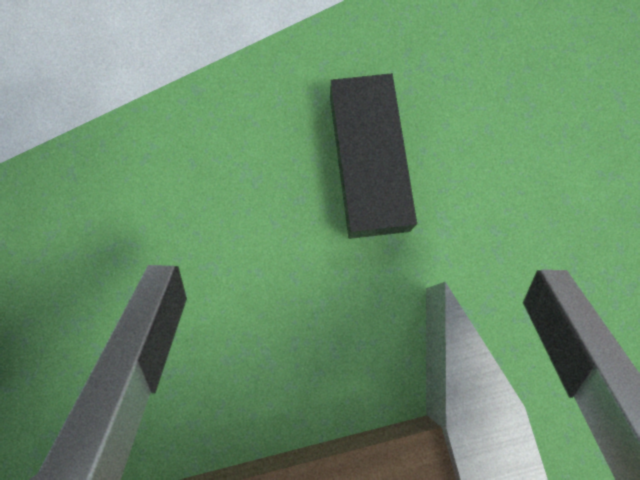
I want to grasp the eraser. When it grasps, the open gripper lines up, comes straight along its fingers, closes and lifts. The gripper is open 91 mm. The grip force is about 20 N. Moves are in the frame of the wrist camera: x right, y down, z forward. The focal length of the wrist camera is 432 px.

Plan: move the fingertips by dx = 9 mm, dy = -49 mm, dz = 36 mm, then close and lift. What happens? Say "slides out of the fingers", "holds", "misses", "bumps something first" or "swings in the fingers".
holds

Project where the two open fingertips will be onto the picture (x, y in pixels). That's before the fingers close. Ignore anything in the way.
(241, 130) and (503, 134)

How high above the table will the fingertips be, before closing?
14 mm

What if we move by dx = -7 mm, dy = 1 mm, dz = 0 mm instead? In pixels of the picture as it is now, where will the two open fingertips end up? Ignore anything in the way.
(157, 285) and (503, 289)

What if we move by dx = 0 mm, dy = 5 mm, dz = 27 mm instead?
(209, 290) and (488, 293)

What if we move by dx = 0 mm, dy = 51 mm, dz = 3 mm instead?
(187, 468) and (522, 472)

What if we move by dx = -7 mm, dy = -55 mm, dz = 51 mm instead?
(208, 124) and (446, 127)

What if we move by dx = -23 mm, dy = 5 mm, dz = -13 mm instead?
(67, 308) and (458, 313)

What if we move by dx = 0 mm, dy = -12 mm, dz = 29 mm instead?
(211, 237) and (486, 241)
